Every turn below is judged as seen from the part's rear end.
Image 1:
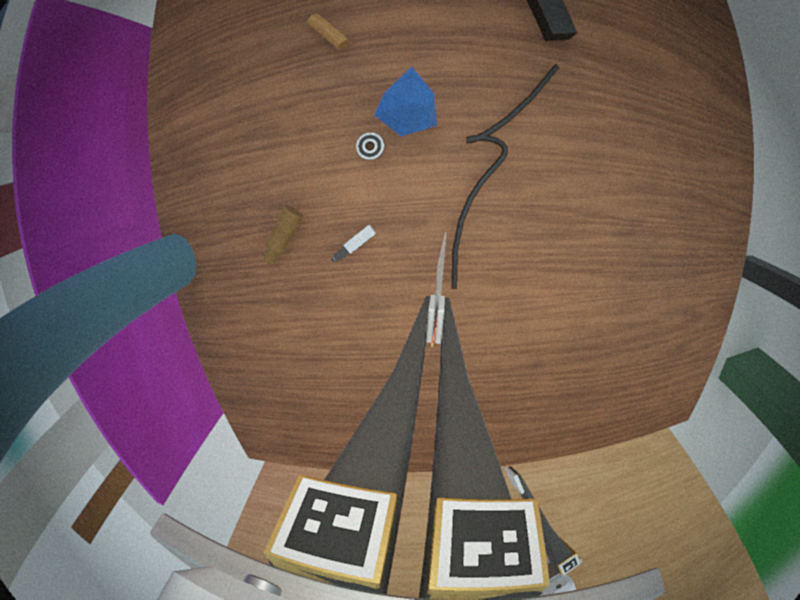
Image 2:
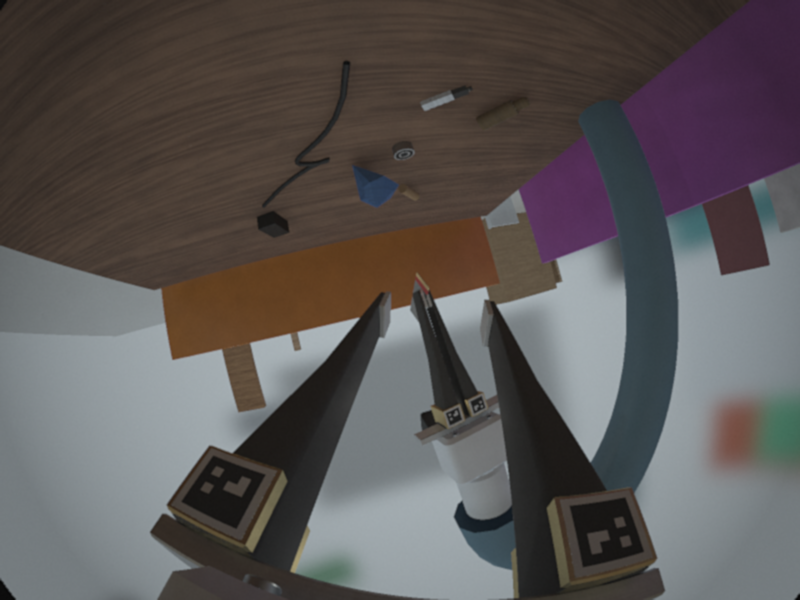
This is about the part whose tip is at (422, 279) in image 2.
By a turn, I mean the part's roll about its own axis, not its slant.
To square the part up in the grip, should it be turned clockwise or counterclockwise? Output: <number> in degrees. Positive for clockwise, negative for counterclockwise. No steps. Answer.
-6
